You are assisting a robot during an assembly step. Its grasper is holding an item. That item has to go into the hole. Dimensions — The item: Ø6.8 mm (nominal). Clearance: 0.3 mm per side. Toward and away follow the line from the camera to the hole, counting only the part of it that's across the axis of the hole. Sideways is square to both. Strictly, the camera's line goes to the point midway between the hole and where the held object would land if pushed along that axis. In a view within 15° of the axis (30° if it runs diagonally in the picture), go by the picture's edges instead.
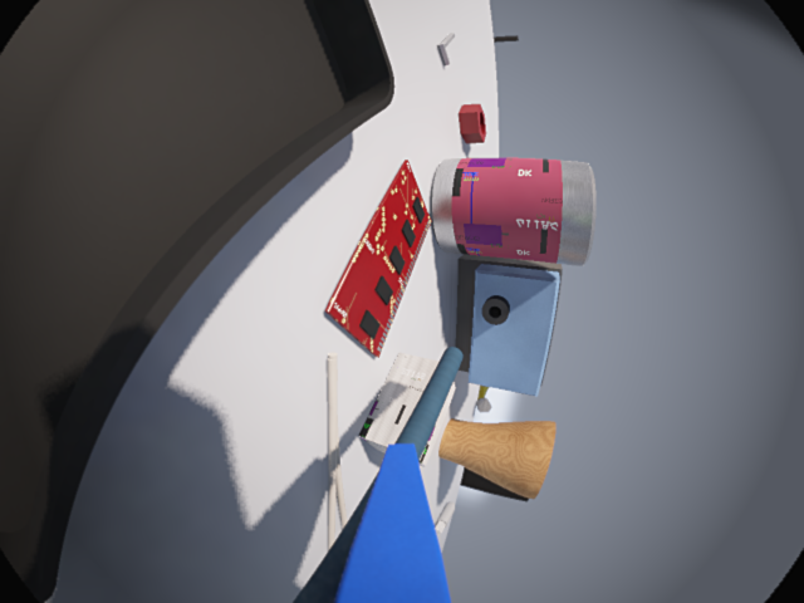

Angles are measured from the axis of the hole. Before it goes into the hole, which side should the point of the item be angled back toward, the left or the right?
It should be angled back toward the right.
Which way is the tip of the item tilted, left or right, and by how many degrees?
Left, 5 degrees
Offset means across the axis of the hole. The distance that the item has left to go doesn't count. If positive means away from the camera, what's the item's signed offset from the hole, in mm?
-14.4 mm
